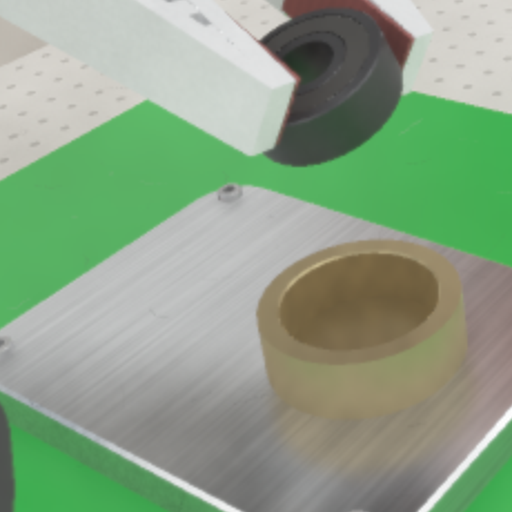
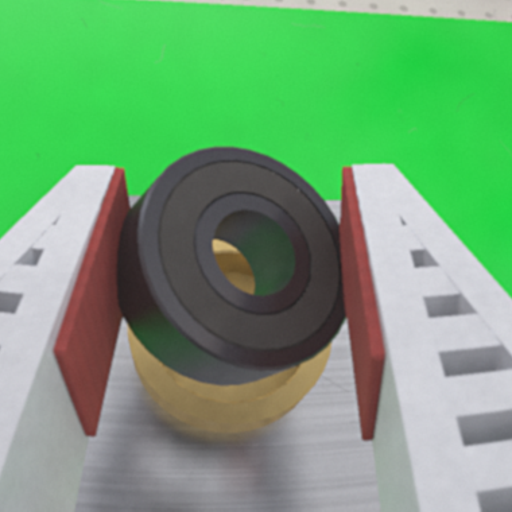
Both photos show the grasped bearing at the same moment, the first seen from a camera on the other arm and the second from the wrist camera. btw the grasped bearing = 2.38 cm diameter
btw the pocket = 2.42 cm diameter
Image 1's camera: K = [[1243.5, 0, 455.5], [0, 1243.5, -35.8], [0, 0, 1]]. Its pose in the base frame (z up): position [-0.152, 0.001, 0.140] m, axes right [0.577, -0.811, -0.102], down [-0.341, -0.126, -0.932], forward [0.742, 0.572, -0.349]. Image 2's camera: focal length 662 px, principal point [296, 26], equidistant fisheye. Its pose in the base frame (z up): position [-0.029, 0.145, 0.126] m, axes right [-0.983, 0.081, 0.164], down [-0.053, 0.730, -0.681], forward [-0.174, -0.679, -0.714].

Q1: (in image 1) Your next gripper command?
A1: Swing the grasped bearing's top 17° to the right and 15° away from the viewer, pivoting on its lower end. Shift the grasped bearing 6 mm toward the viewer. Then push it straight in.
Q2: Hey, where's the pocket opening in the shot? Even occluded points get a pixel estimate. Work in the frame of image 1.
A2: [359, 297]
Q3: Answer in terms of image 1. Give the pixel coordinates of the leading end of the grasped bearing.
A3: [328, 103]
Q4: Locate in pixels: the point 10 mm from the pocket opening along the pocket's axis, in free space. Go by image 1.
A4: [350, 240]
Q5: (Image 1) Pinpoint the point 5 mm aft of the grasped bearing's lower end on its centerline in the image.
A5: [314, 80]
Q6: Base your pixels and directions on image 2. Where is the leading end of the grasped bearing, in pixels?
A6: [217, 278]
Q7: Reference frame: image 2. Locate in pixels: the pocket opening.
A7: [231, 323]
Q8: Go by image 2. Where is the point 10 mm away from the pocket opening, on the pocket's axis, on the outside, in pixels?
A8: [236, 302]
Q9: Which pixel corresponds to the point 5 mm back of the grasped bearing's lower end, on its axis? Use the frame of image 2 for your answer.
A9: [238, 263]
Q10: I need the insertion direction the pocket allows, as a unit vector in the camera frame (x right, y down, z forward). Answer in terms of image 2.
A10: [-0.16, 0.68, 0.71]
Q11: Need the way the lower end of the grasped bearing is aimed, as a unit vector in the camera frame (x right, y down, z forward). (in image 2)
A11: [-0.52, 0.59, 0.62]
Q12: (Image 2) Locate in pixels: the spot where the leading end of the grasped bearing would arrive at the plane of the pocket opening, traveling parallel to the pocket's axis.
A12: [205, 350]
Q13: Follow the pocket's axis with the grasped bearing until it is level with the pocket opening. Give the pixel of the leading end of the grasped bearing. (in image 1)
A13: [354, 275]
